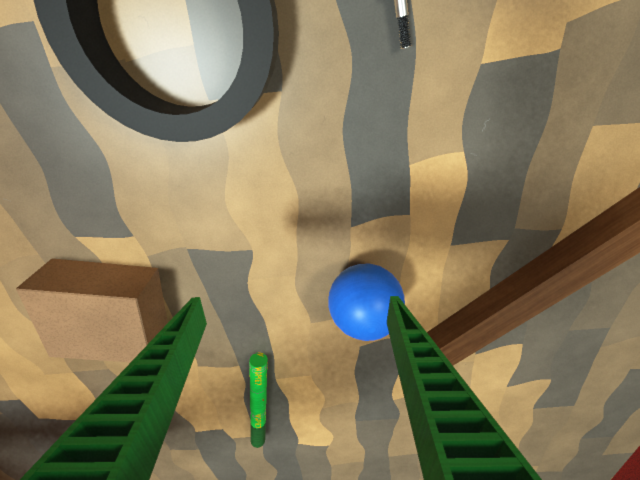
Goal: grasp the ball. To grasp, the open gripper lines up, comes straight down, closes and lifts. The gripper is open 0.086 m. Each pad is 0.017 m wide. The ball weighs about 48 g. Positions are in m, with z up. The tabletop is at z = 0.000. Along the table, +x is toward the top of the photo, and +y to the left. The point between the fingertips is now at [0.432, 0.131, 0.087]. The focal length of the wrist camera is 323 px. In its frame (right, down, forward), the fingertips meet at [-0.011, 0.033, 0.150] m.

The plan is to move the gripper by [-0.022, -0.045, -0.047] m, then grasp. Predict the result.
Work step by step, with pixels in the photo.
Open fingertips: [304, 281] and [441, 280]
Their height above the table: 0.040 m
Way in: clear.
The fingers overlap it by 0.002 m from their tips.
They only catch its edge, so the first finger pushes it aside.
Answer: A finger catches its edge, and pushes it aside.

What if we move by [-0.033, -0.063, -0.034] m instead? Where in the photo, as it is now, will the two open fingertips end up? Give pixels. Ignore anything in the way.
[333, 309] and [473, 308]

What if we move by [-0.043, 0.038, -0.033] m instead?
[171, 324] and [310, 323]

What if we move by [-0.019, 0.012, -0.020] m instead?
[199, 309] and [355, 308]

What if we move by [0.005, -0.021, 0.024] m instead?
[236, 344] and [452, 343]

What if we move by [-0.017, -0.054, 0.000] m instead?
[319, 334] and [493, 333]

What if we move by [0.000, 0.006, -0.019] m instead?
[202, 284] and [369, 283]

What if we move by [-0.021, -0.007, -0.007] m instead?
[229, 330] and [395, 329]
